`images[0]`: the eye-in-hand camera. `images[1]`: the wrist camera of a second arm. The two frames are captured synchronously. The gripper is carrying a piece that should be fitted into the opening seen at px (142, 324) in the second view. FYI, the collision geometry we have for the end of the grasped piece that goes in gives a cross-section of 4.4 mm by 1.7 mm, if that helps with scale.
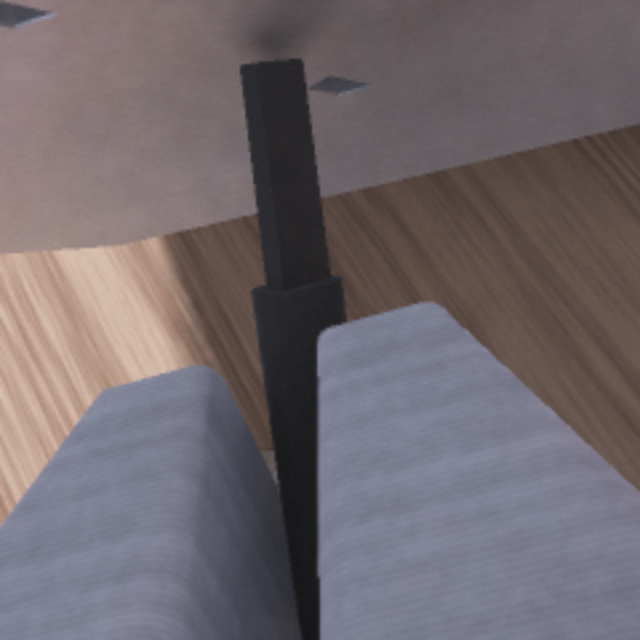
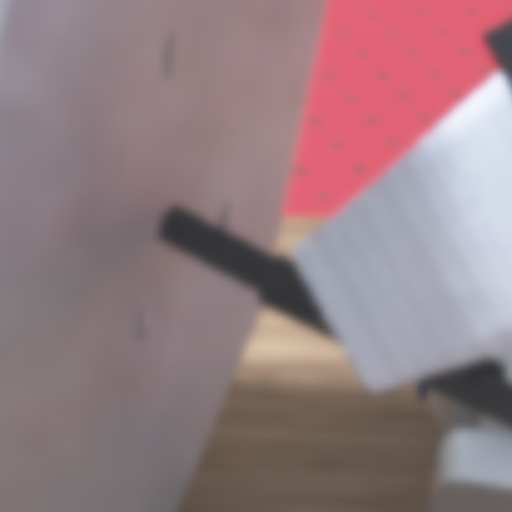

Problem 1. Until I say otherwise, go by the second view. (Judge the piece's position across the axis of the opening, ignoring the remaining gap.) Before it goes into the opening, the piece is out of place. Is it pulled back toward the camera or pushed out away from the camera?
Pulled back

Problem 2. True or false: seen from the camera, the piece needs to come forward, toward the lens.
False

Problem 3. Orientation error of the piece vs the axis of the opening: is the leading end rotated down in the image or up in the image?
up

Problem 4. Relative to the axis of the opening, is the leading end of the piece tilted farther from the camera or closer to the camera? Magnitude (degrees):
5.7° farther

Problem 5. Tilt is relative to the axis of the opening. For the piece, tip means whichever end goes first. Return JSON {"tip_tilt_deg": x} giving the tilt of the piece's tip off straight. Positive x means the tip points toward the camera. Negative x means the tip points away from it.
{"tip_tilt_deg": -5.7}

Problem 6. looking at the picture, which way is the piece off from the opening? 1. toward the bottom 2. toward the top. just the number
2

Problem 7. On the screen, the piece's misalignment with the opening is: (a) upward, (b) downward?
(a) upward

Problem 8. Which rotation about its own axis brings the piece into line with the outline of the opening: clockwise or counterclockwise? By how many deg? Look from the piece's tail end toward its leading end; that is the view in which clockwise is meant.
Hard to tell from this view: probably between 16.0° clockwise and 12.0° counterclockwise. A closer look or another angle would help.

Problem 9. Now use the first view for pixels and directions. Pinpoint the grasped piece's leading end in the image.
(268, 61)

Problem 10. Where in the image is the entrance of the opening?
(337, 86)

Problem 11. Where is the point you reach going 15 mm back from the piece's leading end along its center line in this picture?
(301, 320)

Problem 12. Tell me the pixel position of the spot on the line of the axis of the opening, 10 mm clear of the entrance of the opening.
(369, 236)

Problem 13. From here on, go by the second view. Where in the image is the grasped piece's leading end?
(164, 222)

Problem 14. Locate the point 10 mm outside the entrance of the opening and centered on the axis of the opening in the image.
(234, 346)

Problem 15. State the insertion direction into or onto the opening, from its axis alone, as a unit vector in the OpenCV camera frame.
[-0.92, -0.19, 0.34]

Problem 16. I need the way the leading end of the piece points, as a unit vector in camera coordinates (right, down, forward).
[-0.80, -0.42, 0.44]

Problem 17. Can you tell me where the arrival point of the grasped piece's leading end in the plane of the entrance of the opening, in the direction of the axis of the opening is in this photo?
(158, 221)

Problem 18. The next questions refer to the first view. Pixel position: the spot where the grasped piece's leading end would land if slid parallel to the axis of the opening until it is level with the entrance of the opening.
(267, 52)

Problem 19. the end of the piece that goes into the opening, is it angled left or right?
right
